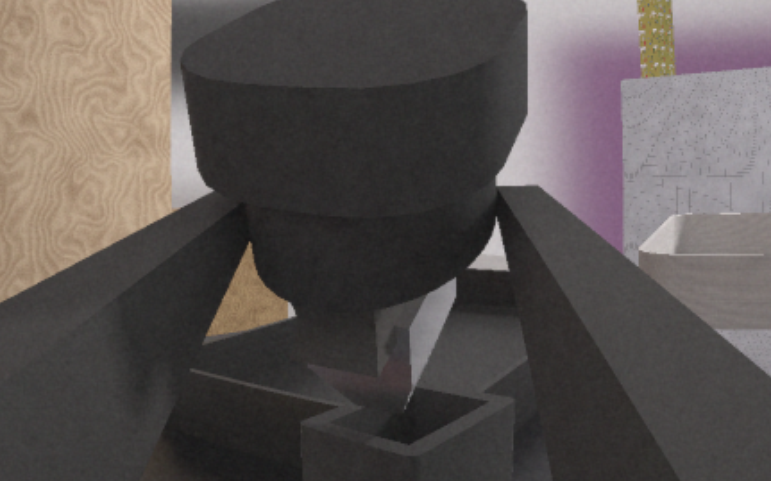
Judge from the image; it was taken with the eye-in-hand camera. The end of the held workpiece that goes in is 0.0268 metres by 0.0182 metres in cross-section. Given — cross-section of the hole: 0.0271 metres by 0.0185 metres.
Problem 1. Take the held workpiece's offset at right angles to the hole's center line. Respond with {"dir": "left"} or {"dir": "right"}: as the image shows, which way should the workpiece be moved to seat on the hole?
{"dir": "right"}
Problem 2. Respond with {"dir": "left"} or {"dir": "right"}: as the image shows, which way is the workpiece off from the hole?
{"dir": "left"}
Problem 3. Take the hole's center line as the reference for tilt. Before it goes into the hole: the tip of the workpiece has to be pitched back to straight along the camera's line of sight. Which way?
Toward the lens
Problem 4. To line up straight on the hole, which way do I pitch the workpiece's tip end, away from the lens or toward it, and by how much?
Toward the lens, 24°
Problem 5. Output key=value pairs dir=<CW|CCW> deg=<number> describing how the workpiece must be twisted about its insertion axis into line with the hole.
dir=CW deg=17
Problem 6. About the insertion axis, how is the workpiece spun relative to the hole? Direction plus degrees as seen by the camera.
CCW 17°
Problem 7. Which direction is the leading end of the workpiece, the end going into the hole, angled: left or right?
right
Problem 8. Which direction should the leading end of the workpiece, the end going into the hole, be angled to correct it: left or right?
left
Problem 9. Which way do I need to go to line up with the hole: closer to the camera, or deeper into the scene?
Deeper into the scene.
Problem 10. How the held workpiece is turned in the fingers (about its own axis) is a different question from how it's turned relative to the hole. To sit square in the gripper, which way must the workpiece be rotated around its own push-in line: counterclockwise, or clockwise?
It must be rotated counterclockwise, by 17 degrees.
